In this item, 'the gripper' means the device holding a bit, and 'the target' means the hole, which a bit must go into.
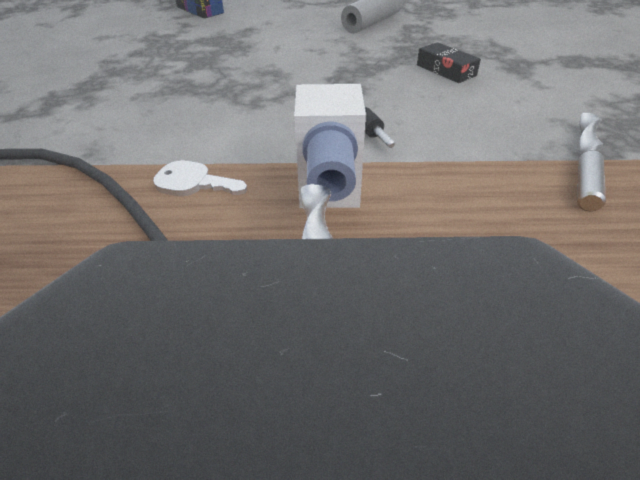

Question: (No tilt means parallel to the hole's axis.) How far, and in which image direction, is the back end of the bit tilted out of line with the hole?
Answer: 2° to the right
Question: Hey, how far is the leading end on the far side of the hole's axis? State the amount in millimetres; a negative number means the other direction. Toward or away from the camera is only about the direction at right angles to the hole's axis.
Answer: -1.7
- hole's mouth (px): (331, 182)
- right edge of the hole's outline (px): (346, 181)
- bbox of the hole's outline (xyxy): [316, 169, 346, 194]
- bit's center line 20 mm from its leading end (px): (318, 229)
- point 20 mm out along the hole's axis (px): (332, 219)
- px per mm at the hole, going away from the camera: 2.3
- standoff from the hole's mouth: 6.9 mm
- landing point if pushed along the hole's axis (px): (316, 178)
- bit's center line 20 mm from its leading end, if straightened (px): (316, 229)
